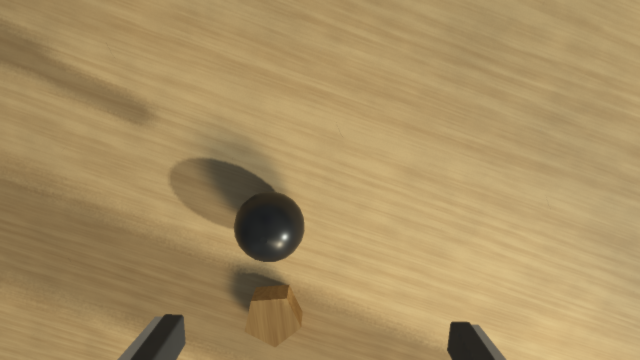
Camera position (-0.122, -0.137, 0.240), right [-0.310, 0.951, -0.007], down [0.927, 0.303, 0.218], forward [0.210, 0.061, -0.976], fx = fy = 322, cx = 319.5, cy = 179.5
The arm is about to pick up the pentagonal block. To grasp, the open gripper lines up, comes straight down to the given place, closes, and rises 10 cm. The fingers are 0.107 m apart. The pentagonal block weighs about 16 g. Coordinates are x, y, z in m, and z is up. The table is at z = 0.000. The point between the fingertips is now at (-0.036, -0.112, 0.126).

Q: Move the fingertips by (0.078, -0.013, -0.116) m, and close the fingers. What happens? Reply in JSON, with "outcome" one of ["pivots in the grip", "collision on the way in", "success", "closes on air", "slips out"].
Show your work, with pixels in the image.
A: Open fingertips: (208, 308) and (340, 312)
Their height above the table: 0.010 m
Way in: clear.
The fingers overlap it by 0.010 m from their tips.
Width at the pads: 0.041 m
Once gripped, the pads press on it about 20° from head-on.
Weight: about 16 g
Center of mass: (273, 313), 0.003 m horizontally from the middle of where it's gripped
The pads can hold that.
Answer: {"outcome": "success"}
